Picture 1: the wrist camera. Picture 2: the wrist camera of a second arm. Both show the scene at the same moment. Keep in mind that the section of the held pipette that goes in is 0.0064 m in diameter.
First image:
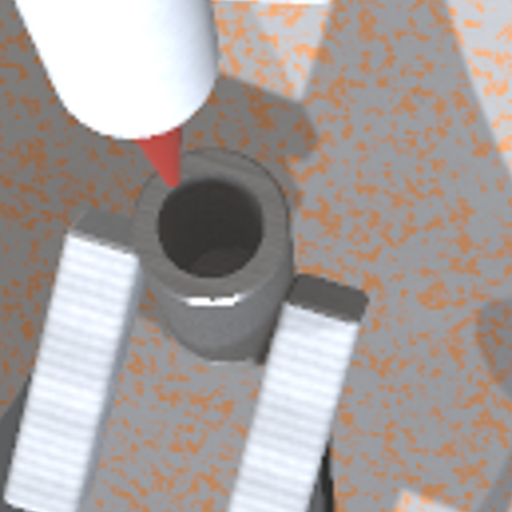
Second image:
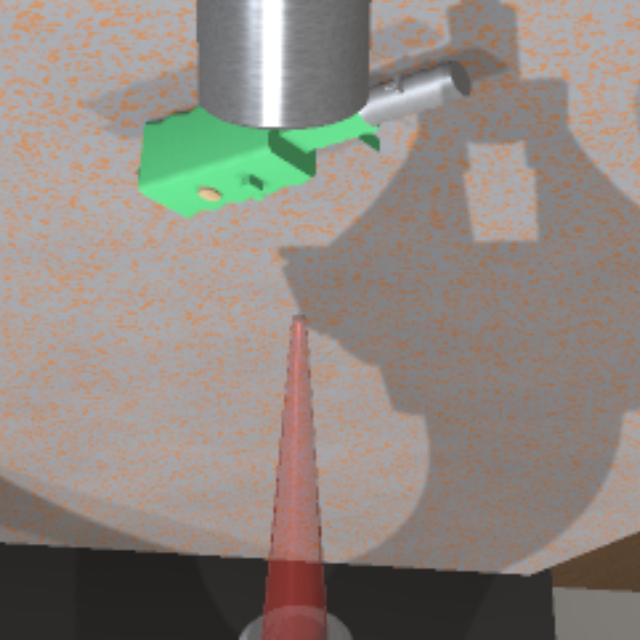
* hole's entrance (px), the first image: (210, 225)
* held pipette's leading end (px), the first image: (172, 179)
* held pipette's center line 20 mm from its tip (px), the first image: (153, 117)
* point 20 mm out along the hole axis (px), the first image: (197, 174)
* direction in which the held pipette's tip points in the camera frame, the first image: [0.01, 0.32, 0.95]
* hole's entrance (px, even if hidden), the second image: (283, 100)
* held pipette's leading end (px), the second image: (299, 317)
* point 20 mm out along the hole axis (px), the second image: (281, 306)
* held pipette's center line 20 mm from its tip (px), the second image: (296, 508)
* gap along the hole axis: 20.4 mm
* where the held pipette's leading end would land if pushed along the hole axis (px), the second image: (302, 106)
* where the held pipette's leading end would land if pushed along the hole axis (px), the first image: (188, 231)
